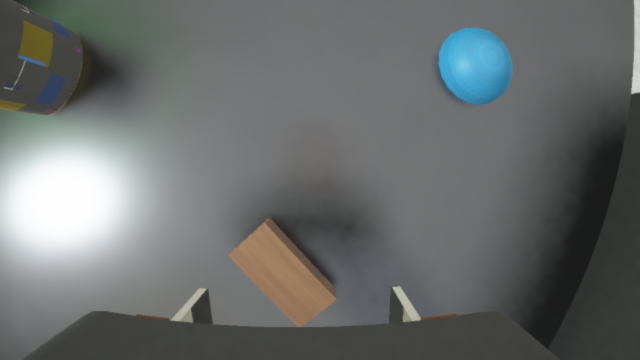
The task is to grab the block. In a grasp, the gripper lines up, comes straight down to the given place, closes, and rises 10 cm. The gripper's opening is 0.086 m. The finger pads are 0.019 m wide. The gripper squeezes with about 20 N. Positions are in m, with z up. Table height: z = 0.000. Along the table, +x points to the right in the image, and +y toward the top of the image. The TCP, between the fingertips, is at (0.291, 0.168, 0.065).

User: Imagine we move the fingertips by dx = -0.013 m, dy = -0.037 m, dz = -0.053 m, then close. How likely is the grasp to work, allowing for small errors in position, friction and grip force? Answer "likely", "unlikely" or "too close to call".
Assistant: unlikely

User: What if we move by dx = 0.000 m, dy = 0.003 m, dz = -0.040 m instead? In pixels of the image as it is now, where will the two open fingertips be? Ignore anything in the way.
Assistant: (229, 274) and (375, 272)

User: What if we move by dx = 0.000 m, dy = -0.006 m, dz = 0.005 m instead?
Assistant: (208, 321) and (391, 320)

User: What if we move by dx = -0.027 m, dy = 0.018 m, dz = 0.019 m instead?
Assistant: (138, 280) and (334, 286)

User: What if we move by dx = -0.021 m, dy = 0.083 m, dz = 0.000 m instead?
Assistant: (161, 133) and (347, 125)

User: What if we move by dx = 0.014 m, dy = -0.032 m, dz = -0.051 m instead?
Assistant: (259, 318) and (391, 315)

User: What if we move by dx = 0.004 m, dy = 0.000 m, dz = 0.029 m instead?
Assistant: (199, 335) and (413, 333)

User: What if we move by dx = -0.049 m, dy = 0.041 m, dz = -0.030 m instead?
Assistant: (144, 212) and (289, 211)
